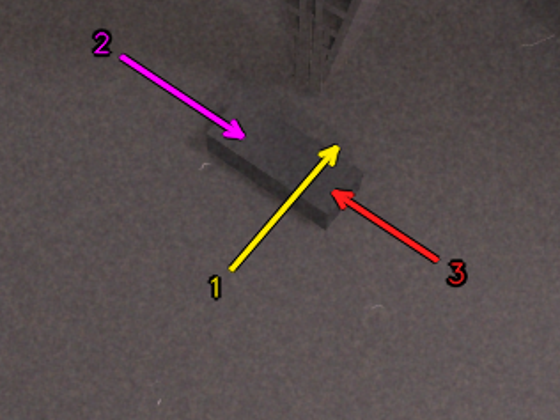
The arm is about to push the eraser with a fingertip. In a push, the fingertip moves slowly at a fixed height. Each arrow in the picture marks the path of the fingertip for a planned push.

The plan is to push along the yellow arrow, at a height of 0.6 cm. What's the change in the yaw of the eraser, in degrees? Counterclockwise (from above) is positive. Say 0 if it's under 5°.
57
